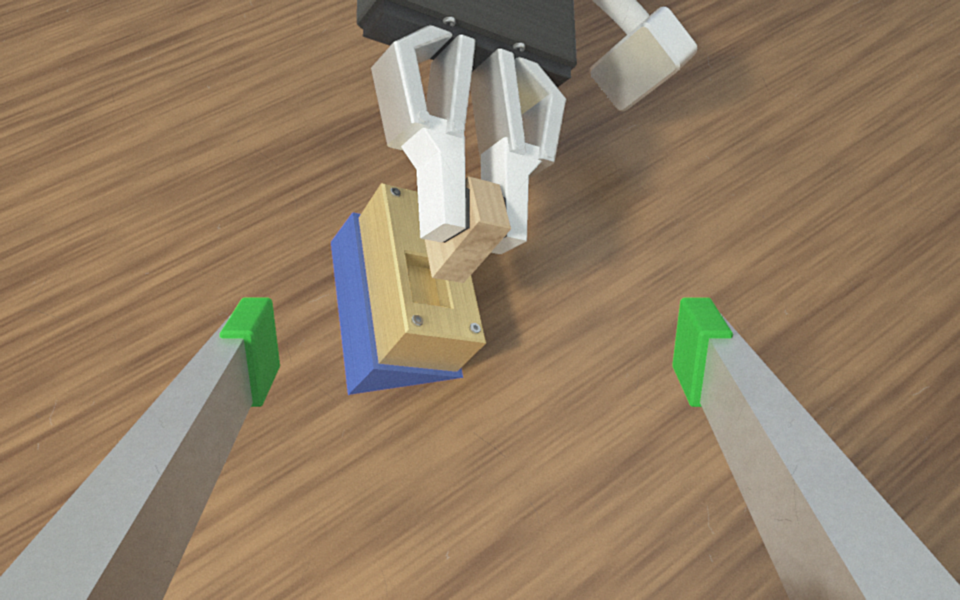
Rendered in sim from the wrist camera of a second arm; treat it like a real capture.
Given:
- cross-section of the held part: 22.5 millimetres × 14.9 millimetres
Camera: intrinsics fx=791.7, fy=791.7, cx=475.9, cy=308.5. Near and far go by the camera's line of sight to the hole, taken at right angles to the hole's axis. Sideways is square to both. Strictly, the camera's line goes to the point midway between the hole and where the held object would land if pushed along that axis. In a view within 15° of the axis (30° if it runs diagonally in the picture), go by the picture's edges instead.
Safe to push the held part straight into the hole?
Yes. It's lined up and straight, so slide it straight in.
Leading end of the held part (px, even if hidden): [442, 259]
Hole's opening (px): [428, 278]
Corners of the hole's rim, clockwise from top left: [406, 251], [442, 258], [451, 306], [414, 300]
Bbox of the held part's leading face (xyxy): [424, 236, 461, 282]
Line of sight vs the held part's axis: 47.7°
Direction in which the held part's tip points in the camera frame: [-0.50, 0.53, 0.69]
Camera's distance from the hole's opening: 34.3 cm
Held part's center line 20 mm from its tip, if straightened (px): [466, 230]
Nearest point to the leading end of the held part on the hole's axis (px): [445, 259]
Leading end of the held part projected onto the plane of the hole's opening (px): [426, 279]
